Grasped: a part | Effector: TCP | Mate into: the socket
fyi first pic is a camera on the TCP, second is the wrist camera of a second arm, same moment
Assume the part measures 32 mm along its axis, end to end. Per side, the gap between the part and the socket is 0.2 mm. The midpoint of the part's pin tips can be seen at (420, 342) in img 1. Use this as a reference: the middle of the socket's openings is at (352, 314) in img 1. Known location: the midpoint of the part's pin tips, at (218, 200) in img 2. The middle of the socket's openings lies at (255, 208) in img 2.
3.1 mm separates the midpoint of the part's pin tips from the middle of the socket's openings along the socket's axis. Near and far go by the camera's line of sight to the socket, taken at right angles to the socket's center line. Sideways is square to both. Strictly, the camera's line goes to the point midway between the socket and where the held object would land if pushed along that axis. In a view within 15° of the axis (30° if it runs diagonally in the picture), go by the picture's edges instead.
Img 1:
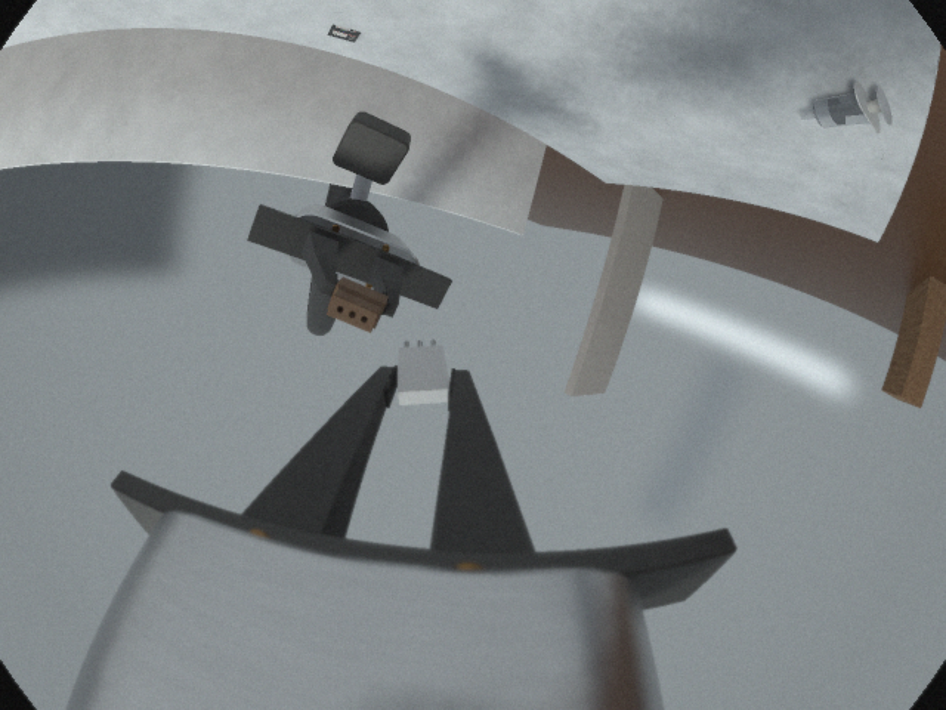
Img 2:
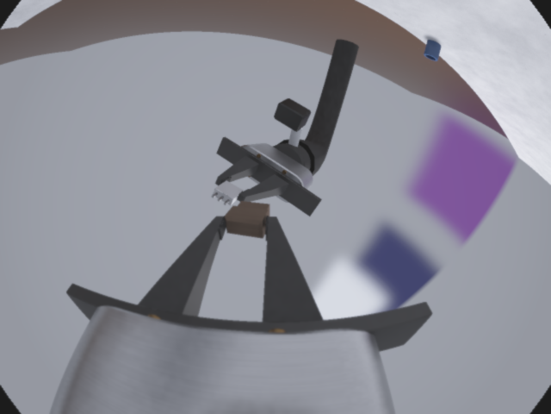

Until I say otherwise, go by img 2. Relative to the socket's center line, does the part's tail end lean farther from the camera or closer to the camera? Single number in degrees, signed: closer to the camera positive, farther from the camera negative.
-9

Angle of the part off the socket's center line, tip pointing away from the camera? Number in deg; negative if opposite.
-9

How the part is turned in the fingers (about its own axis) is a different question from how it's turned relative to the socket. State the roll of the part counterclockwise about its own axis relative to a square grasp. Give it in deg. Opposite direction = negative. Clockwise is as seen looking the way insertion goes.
-1

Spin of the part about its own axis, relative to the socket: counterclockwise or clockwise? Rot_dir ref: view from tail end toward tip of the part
Counterclockwise

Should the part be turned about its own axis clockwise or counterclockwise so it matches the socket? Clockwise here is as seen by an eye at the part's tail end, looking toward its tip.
Clockwise
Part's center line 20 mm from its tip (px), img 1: (422, 374)
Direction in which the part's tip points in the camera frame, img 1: [-0.17, -0.57, 0.81]
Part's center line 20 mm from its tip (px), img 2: (228, 192)
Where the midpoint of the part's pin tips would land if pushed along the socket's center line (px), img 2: (216, 202)
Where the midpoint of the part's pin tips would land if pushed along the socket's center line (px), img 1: (419, 339)

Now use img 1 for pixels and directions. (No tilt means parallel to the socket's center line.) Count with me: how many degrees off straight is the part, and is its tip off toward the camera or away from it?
9 degrees, toward the camera.

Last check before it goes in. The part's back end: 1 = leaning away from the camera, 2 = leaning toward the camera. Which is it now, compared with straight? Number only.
1

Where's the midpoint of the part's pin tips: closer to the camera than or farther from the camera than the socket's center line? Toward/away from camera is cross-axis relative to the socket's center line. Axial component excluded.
Farther

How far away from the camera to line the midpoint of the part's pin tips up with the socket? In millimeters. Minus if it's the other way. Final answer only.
-5.1
